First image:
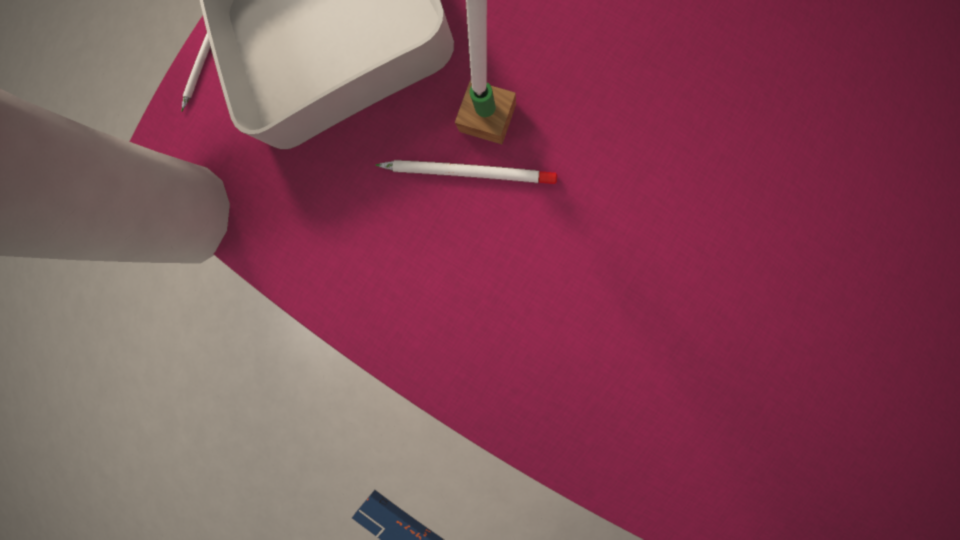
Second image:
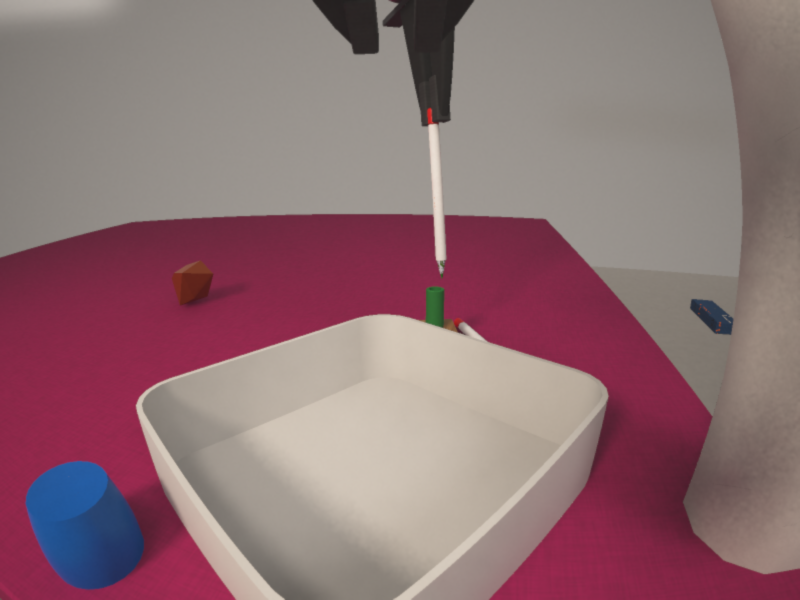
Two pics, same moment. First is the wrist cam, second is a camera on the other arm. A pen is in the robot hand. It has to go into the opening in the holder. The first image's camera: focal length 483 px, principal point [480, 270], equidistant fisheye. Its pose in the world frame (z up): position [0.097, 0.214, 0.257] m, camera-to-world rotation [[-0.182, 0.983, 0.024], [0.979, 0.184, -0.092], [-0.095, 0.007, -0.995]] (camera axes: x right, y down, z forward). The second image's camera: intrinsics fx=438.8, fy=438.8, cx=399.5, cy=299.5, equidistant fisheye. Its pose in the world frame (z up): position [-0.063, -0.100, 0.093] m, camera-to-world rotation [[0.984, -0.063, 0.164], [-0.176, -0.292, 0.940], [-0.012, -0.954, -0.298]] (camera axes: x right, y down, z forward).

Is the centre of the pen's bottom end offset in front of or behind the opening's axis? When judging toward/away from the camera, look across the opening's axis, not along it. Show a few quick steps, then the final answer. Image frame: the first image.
The first image: leading end at [479, 95], opening at [480, 91]
The second image: leading end at [441, 278], opening at [435, 288]
Let g be the gap along the axis, d the offset away from the first image's camera, and s the offset to the right in the first image
s ≈ -1.4 mm
In the first image it looks -1.9 mm out along the axis: 0.37 g + 0.93 d + 0.01 s = -1.9
In the second image it looks 7.2 mm out along the axis: 0.96 g - 0.17 d + 0.21 s = 7.2
Solving: g = 7.0 mm, d = -4.8 mm
So: In front
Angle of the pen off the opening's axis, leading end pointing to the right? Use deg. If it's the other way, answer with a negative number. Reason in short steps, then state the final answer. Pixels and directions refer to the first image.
Leading end at [479, 95]
50 mm back along its center line: [478, 53]
If it were straight, that would be at [467, 55]
The difference has a component of 10.5 px to the right
At about 2.38 px/mm, that's 10.5 / 2.38 = 4.4 mm
Its back end leans asin(4.4 / 50) = 5° that way, so its leading end points to the left
So: -5
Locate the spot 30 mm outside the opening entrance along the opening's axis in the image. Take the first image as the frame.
[475, 69]
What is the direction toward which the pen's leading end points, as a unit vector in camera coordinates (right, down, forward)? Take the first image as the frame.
[0.01, 0.01, 1.00]
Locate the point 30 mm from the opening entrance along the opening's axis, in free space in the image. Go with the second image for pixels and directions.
[435, 244]
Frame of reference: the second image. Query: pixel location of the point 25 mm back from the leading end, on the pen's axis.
[440, 241]
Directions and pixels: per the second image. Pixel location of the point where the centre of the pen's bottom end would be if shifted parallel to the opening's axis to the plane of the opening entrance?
[441, 288]
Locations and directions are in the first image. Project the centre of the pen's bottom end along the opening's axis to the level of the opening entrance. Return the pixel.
[480, 99]
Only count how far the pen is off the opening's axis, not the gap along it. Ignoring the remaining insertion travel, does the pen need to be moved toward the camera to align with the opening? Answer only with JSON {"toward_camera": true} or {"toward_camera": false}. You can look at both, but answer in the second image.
{"toward_camera": true}
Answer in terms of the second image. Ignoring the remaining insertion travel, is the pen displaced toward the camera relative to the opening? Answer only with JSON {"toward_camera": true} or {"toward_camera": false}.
{"toward_camera": false}
